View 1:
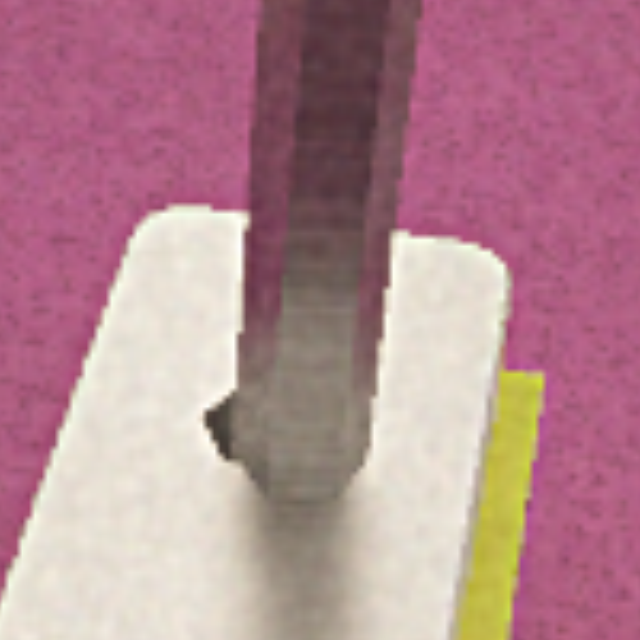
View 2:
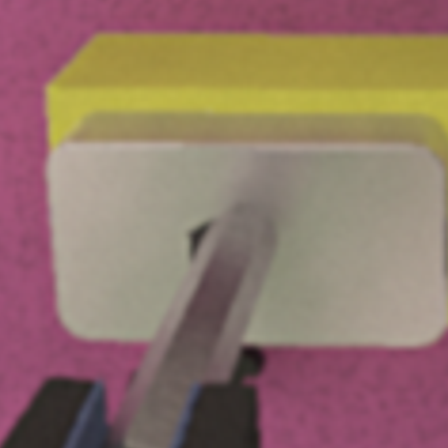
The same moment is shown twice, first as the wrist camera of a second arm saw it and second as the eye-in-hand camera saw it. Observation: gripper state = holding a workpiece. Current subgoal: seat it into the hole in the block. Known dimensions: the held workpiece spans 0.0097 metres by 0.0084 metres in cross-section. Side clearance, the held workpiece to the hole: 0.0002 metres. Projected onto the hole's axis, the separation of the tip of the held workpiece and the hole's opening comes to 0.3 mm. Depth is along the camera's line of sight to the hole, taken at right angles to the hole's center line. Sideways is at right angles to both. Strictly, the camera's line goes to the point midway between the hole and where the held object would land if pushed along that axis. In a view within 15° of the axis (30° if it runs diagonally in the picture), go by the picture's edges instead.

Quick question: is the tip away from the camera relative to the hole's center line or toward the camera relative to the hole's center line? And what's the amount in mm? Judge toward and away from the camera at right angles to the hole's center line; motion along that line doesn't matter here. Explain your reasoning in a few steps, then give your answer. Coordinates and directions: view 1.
View 1: tip at (299, 462), hole at (269, 425)
View 2: tip at (245, 231), hole at (220, 249)
Let g be the gap along the axis, d the offset away from view 1's camera, and s the offset to the right in view 1
s ≈ 2.3 mm
In view 1 it looks -2.6 mm out along the axis: 0.73 g + 0.68 d - 0.01 s = -2.6
In view 2 it looks 2.3 mm across the axis (right is positive): -0.84 d - 0.54 s = 2.3
Solving: g = 0.4 mm, d = -4.2 mm
Answer: 4.2 mm toward
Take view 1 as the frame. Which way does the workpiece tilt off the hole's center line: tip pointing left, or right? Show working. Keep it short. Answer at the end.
Tip at (299, 462)
30 mm back along its center line: (330, 118)
If it were straight, that would be at (313, 115)
The difference has a component of 16.7 px right
At about 16.15 px/mm, that's 16.7 / 16.15 = 1.0 mm
Its tail end leans asin(1.0 / 30) = 2° that way, so its tip points left
Answer: left
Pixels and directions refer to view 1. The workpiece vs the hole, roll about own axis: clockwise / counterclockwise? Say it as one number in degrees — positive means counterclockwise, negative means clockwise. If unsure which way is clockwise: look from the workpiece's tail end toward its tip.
11
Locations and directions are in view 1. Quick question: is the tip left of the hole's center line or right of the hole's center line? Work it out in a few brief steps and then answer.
Tip at (299, 462), hole at (269, 425)
Gap along the axis ≈ 0.3 mm
Pushed straight in, it lands at (299, 465)
Its miss has a component of 31.6 px right
Scale that way ≈ 13.98 px/mm
Offset = 31.6 / 13.98 = 2.3 mm
Answer: right
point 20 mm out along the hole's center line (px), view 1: (275, 204)
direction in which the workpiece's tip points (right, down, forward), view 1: [-0.10, 0.65, 0.75]
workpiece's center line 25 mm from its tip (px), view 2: (218, 294)
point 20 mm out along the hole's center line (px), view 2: (197, 304)
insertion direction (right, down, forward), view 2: [0.00, -0.20, 0.98]
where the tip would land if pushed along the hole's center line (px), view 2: (245, 230)
